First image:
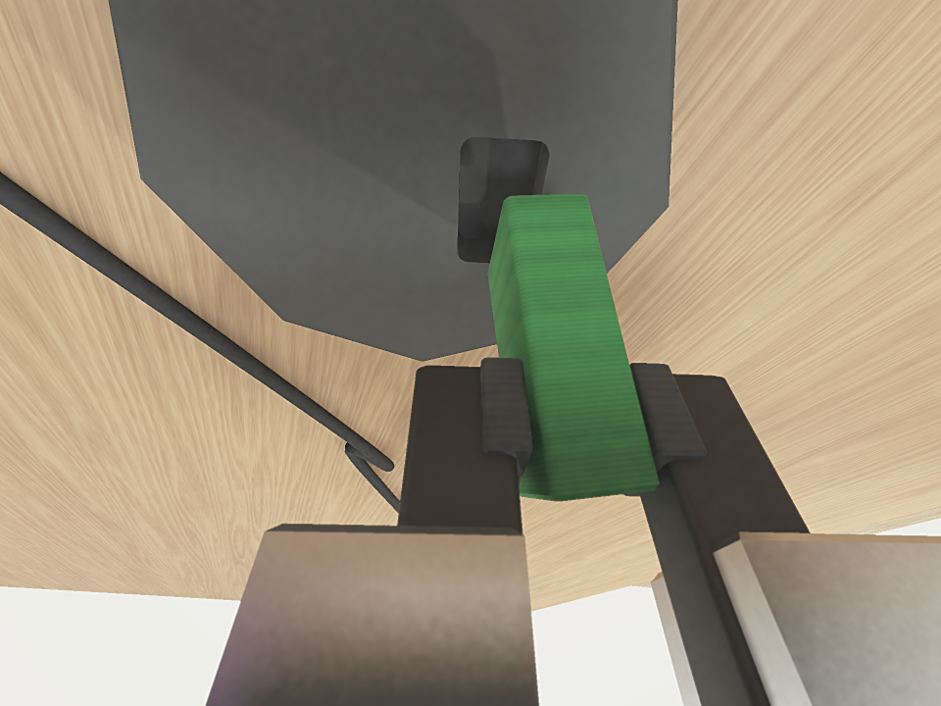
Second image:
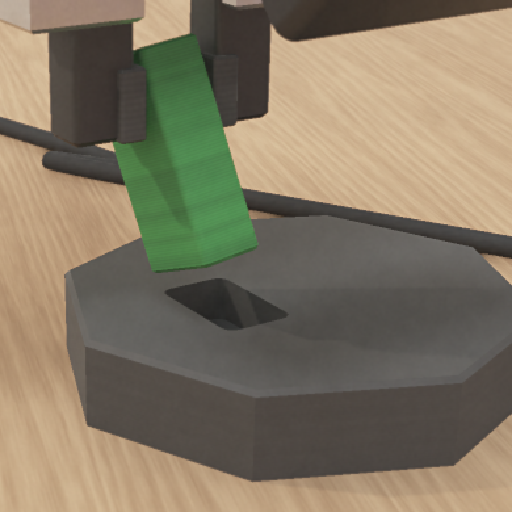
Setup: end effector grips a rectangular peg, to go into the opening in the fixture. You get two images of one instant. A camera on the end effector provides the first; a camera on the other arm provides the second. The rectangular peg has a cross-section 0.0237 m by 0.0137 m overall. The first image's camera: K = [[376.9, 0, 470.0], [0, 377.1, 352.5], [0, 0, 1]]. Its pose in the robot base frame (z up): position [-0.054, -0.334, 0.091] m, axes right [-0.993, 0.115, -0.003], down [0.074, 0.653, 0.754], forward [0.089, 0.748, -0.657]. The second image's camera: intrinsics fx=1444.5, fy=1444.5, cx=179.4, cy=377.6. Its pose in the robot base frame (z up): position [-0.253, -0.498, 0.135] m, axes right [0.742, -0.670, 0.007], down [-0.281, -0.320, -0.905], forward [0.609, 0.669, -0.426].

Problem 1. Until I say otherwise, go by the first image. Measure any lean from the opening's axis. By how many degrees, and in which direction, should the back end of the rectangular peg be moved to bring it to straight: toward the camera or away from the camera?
23°, toward the camera
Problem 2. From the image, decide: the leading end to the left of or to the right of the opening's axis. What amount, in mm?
Right, 5.2 mm
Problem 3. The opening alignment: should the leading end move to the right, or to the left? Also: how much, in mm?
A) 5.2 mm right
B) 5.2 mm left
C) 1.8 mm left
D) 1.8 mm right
B
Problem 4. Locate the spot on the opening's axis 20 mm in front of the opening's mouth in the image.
(504, 269)
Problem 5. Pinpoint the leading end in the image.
(530, 238)
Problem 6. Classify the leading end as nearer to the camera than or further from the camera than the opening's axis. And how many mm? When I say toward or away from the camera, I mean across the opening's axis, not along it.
Further, 1.3 mm
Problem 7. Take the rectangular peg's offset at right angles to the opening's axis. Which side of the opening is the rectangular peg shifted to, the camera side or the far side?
The far side, 1.3 mm.
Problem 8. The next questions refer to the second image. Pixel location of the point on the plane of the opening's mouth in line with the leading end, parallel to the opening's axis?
(204, 308)
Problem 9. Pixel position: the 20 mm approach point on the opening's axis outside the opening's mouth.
(227, 213)
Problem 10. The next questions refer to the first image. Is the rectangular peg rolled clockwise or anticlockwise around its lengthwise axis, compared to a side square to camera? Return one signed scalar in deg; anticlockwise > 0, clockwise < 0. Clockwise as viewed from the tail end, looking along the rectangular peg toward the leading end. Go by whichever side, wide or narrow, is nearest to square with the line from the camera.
-19
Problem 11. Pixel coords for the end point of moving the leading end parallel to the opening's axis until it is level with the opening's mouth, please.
(525, 209)
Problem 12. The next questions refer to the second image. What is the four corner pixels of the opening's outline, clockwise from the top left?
(159, 290), (222, 276), (293, 315), (228, 332)
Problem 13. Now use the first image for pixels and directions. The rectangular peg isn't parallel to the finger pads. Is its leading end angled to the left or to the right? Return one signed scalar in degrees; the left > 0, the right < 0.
7
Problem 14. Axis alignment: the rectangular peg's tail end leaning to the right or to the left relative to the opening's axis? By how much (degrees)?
Right, 1 degree
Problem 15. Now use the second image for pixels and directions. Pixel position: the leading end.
(205, 261)
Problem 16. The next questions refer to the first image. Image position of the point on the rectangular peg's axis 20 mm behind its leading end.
(548, 339)
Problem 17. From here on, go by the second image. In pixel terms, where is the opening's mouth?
(225, 303)
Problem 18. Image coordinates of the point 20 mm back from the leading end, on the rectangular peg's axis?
(176, 167)
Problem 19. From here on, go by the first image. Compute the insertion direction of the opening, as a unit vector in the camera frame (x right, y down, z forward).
[0.00, -0.75, 0.66]
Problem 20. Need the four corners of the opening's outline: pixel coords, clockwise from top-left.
(460, 136), (552, 141), (527, 264), (456, 261)
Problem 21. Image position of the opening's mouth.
(498, 209)
